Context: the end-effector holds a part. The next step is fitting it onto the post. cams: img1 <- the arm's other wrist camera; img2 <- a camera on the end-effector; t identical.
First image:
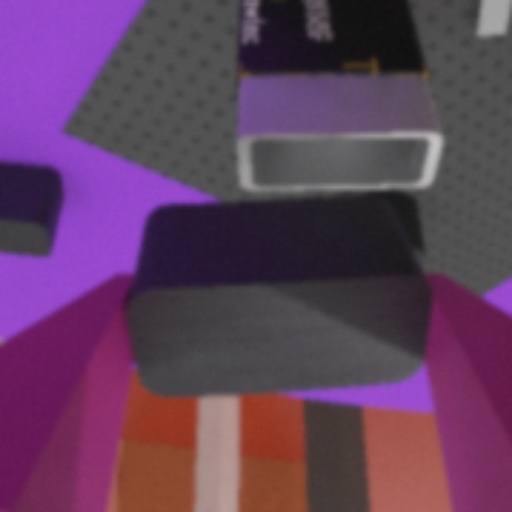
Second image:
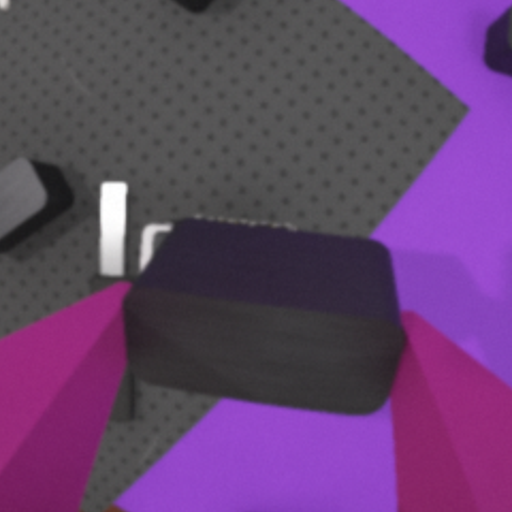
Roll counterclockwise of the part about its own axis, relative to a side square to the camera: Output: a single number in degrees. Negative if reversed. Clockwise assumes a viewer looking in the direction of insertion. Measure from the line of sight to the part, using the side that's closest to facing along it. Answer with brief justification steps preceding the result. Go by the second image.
Across its leading end, its midline runs from x=170, y=259 to x=386, y=286
Square to the camera, that would run from x=170, y=249 to x=383, y=297
So it's rolled about 6° counterclockwise
So: 6

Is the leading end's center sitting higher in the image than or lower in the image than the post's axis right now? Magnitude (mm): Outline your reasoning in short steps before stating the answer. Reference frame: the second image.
Leading end at x=276, y=274, post at x=220, y=265
Gap along the axis ≈ 25.1 mm
Pushed straight on, it lands at x=277, y=263
Its miss has a component of 2.4 px up in the image
Scale that way ≈ 3.2 px/mm
Offset = 2.4 / 3.2 = 0.7 mm
So: 0.7 mm higher

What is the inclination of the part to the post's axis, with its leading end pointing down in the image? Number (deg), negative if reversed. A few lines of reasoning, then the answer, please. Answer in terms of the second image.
Leading end at x=276, y=274
30 mm back along its center line: x=259, y=346
If it were straight, that would be at x=274, y=293
The difference has a component of 56.3 px down in the image
At about 4.71 px/mm, that's 56.3 / 4.71 = 12.0 mm
Its back end leans asin(12.0 / 30) = 24° that way, so its leading end points up in the image
So: -24

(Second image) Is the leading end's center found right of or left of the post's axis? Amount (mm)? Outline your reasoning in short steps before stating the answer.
Leading end at x=276, y=274, post at x=220, y=265
Gap along the axis ≈ 25.1 mm
Pushed straight on, it lands at x=277, y=263
Its miss has a component of 57.5 px right
Scale that way ≈ 3.22 px/mm
Offset = 57.5 / 3.22 = 17.9 mm
So: 17.9 mm right

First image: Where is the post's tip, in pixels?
x=339, y=162

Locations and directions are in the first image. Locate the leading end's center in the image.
x=270, y=250

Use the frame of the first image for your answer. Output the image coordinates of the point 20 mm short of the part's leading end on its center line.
x=277, y=300

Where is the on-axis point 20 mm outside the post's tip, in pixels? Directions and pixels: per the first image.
x=346, y=225

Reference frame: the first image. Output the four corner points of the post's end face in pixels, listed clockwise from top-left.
x=236, y=135, x=444, y=133, x=431, y=187, x=240, y=190

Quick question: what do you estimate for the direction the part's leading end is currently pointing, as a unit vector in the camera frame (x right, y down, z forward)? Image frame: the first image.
[-0.08, -0.38, 0.92]

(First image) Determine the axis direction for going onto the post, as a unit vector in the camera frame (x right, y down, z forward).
[-0.02, -0.73, 0.69]

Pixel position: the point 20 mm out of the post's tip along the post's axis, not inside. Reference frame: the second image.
x=211, y=273

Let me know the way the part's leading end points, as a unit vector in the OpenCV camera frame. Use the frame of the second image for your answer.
[0.21, -0.38, 0.90]

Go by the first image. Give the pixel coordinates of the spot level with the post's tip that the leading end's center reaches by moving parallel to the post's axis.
x=270, y=170

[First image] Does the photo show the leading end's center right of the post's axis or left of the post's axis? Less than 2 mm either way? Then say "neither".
left

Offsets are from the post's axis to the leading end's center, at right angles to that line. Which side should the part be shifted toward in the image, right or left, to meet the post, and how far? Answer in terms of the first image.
Right, 17.9 mm
